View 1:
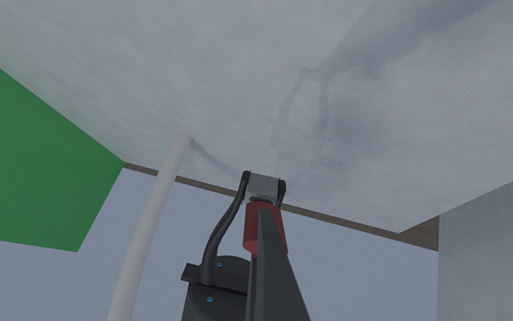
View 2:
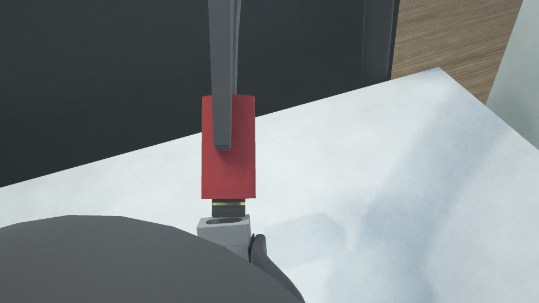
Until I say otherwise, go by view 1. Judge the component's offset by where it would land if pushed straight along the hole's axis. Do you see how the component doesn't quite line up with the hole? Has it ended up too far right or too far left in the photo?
It's ended up too far right.
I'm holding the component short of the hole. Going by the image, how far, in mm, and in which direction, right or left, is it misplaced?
2.2 mm, right
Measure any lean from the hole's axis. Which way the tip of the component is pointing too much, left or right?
It points too much to the left.
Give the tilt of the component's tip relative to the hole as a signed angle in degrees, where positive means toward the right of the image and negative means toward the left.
-4.6°
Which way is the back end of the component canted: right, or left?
It's canted right.
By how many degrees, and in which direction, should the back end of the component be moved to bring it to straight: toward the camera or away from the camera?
16.3°, away from the camera
